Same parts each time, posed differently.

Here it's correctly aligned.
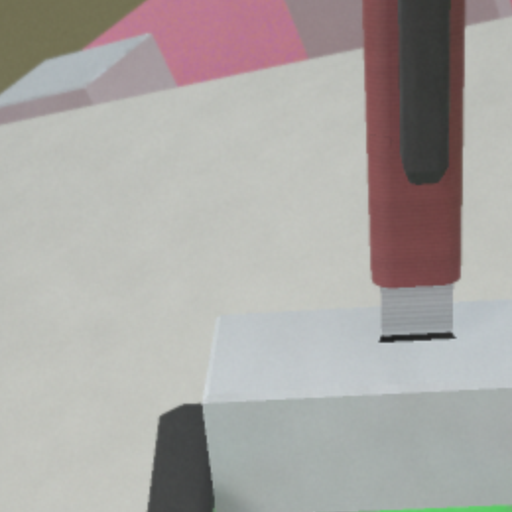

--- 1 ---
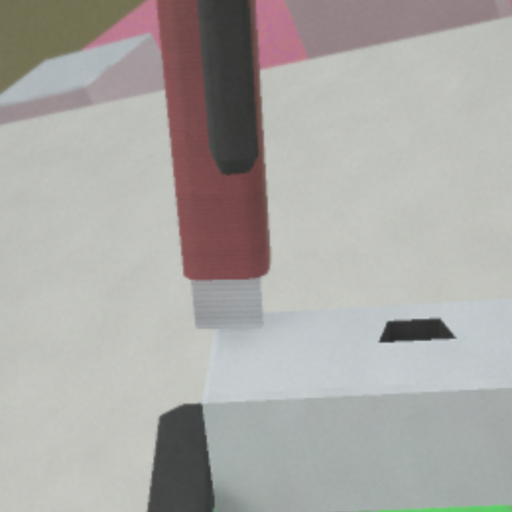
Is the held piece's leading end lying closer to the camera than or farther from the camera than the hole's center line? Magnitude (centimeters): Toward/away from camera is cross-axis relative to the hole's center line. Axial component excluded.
0.37 cm farther

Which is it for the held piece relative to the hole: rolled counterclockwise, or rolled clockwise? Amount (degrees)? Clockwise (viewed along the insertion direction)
2.7° clockwise

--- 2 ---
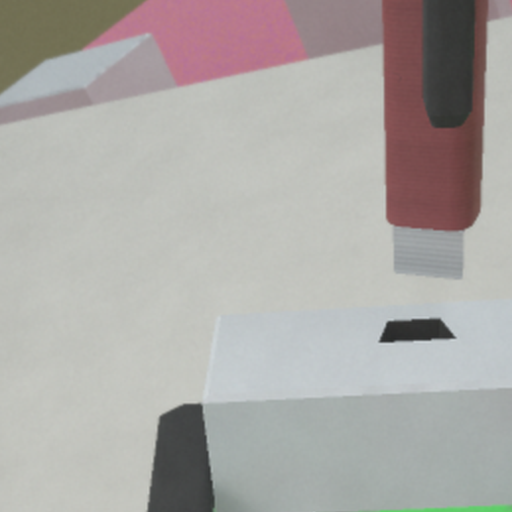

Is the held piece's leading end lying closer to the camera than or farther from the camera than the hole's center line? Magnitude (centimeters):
0.37 cm farther

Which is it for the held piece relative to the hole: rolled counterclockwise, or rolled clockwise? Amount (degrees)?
19.4° clockwise

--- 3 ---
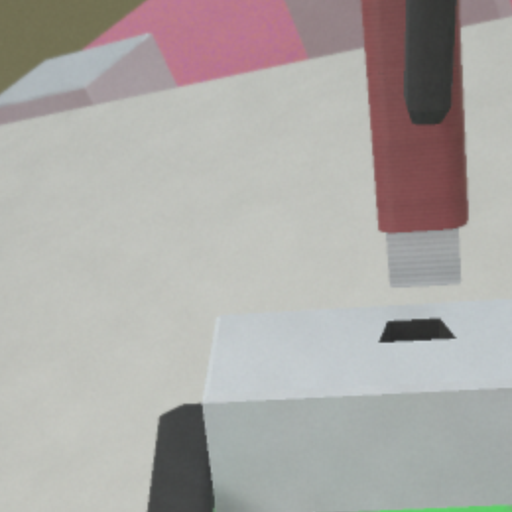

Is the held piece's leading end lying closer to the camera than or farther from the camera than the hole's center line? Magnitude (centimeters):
0.21 cm farther

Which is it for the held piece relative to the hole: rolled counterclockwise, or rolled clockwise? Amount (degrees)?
9.4° clockwise

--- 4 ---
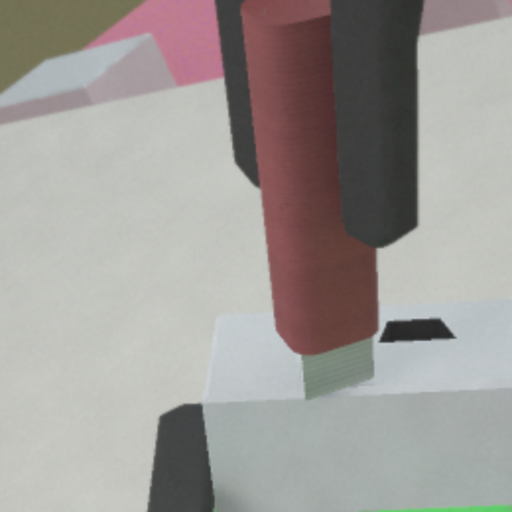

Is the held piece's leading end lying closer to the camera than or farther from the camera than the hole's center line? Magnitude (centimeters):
1.17 cm closer

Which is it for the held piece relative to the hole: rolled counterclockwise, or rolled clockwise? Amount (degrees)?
23.8° counterclockwise

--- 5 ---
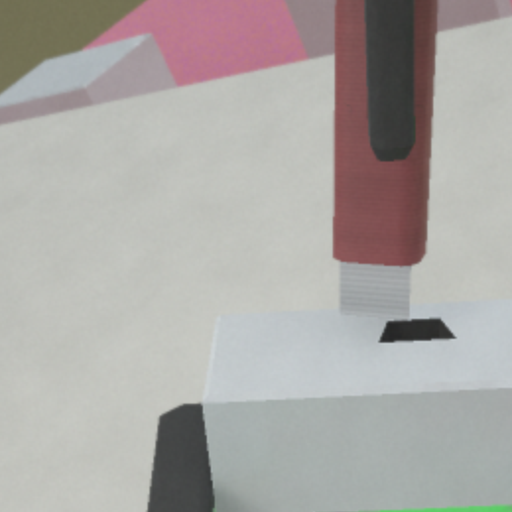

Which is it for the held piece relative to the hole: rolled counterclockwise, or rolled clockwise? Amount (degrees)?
15.3° clockwise

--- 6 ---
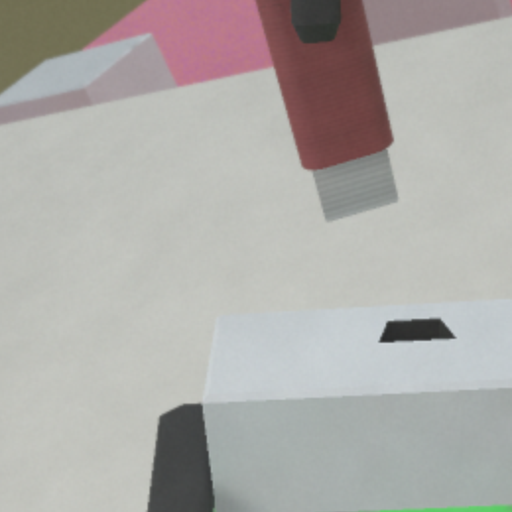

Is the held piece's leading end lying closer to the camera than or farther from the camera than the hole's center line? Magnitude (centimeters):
0.05 cm closer

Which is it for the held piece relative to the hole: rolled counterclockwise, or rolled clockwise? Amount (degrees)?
5.3° counterclockwise

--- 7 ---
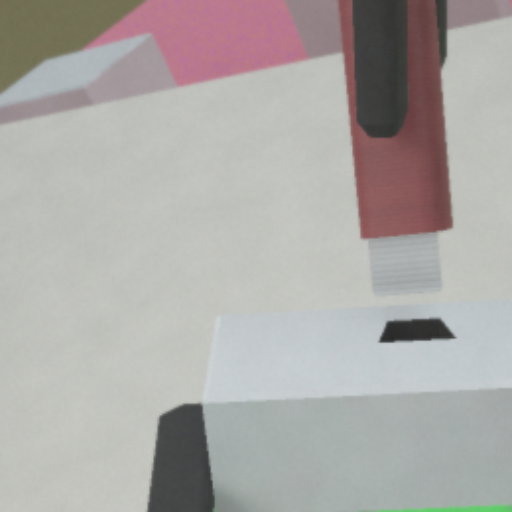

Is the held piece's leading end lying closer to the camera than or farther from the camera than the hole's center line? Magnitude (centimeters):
0.18 cm farther

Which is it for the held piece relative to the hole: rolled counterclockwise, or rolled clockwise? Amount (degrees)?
17.0° clockwise
